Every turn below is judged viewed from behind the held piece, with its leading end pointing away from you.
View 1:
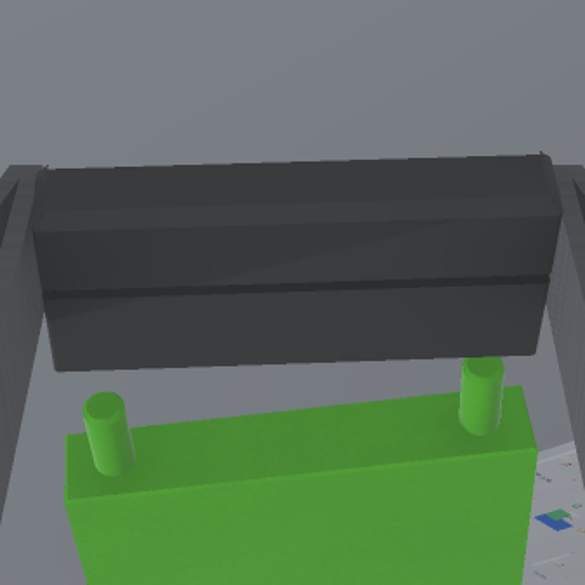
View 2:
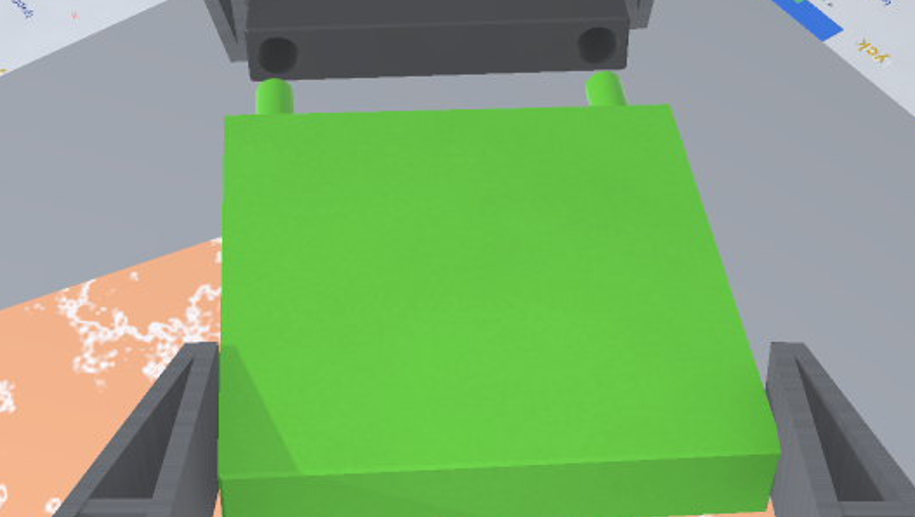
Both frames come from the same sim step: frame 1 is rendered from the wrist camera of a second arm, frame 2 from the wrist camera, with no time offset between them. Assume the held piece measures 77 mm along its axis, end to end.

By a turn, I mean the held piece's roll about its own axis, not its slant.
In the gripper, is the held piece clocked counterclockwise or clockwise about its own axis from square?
Clockwise
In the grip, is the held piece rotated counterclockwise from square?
No
